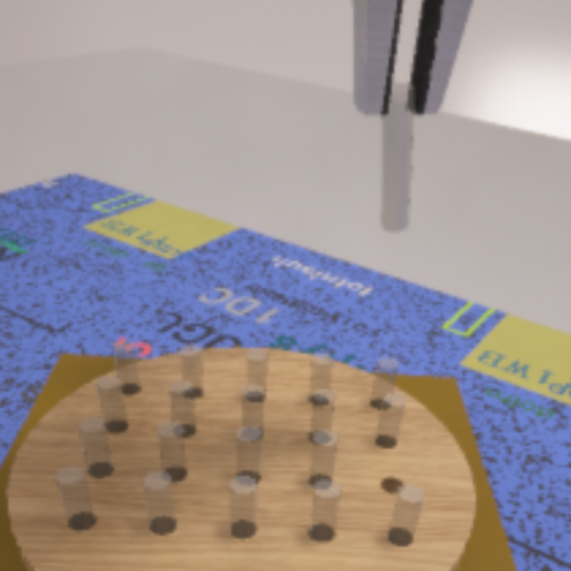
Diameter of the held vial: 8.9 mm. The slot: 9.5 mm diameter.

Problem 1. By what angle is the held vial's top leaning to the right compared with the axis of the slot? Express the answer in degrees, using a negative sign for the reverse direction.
-8
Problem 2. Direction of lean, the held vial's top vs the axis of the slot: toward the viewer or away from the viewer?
Toward
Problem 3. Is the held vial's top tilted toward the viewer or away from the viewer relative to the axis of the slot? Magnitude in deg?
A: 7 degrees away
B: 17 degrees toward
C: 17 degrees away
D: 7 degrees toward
D
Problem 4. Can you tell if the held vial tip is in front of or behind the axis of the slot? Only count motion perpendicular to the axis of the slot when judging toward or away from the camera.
Behind
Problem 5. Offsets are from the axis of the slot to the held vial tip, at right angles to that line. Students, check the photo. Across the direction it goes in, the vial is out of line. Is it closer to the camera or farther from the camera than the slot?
Farther
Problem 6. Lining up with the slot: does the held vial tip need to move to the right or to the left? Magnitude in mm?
15.9 mm right
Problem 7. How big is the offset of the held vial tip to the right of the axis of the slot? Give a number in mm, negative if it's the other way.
-15.9
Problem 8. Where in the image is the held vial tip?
(395, 226)
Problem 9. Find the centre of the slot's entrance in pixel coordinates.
(392, 485)
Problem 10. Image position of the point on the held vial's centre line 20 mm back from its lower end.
(397, 157)
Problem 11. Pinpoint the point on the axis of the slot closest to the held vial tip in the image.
(441, 265)
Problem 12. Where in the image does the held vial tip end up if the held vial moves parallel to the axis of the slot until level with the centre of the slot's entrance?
(360, 438)
